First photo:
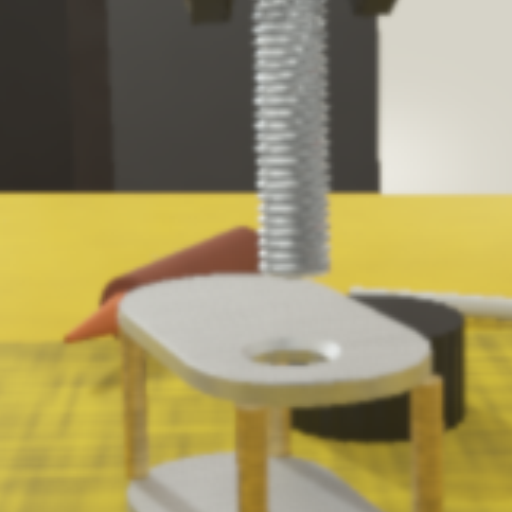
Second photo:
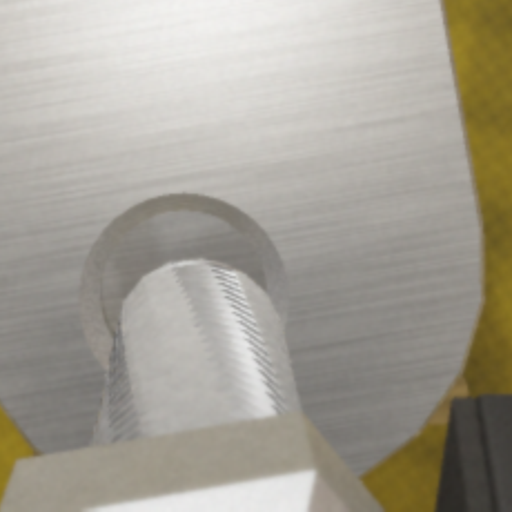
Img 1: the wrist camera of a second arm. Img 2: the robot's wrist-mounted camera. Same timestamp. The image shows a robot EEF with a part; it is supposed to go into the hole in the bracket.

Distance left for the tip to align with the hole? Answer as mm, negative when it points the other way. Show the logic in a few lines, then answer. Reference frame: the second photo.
Tip at x=198, y=341, hole at x=183, y=298
Gap along the axis ≈ 13.4 mm
Pushed straight in, it lands at x=198, y=300
Its miss has a component of 14.5 px right
Scale that way ≈ 12.79 px/mm
Offset = 14.5 / 12.79 = 1.1 mm
Answer: 1.1

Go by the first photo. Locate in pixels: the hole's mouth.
x=290, y=351

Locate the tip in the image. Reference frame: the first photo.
x=295, y=271

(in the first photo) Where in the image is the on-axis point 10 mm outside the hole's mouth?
x=289, y=291

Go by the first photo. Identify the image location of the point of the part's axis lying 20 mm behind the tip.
x=292, y=149

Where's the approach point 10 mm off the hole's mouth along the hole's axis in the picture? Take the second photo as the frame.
x=182, y=328

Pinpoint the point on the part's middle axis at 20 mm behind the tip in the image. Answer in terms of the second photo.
x=199, y=423

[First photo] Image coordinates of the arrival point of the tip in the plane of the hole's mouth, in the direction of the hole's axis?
x=297, y=350
